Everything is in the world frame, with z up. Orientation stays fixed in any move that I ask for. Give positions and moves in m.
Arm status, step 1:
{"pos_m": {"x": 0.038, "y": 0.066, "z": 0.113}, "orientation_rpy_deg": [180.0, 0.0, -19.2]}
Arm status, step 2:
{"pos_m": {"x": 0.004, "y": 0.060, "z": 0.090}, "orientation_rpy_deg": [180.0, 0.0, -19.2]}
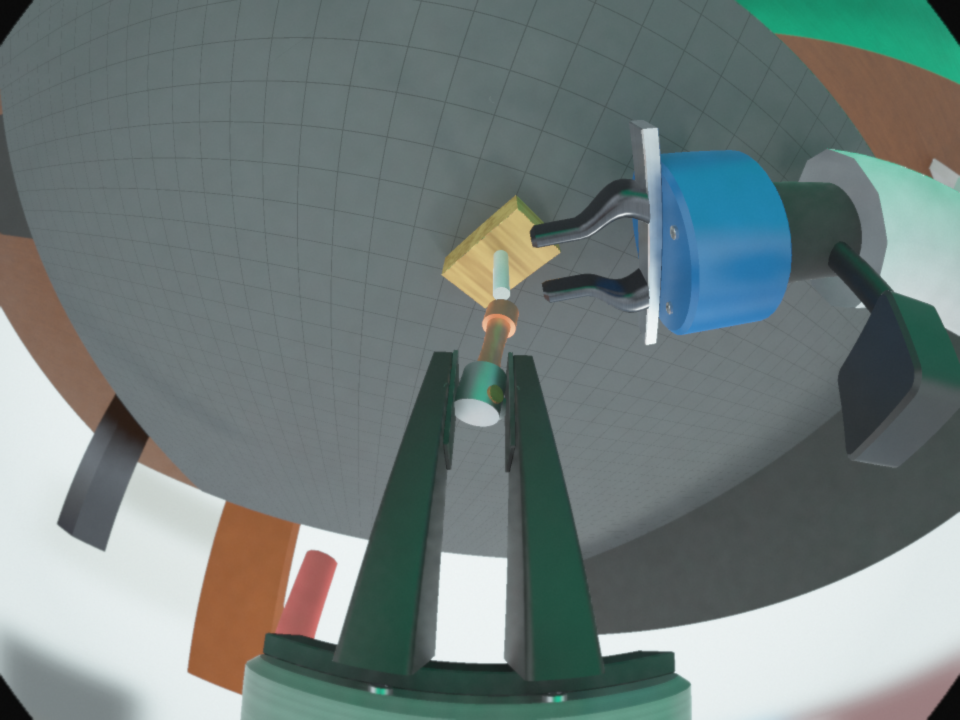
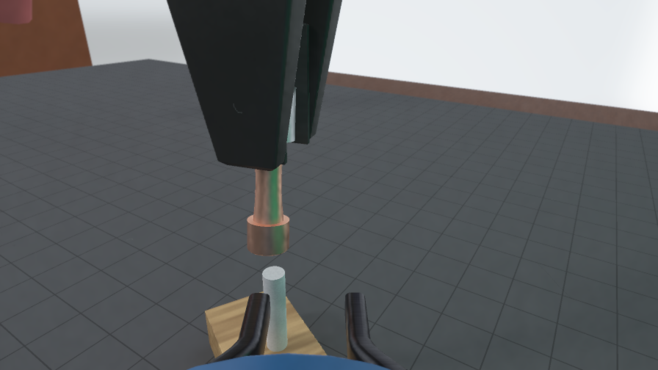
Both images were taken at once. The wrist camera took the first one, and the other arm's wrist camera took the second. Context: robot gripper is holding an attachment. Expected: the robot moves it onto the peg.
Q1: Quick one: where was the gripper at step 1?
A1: {"x": 0.038, "y": 0.066, "z": 0.113}
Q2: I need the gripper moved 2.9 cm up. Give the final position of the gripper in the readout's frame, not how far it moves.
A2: {"x": 0.004, "y": 0.060, "z": 0.119}
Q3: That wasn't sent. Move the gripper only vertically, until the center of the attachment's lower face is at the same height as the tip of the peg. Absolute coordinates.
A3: {"x": 0.004, "y": 0.060, "z": 0.080}
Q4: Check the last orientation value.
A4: [180.0, 0.0, -19.2]
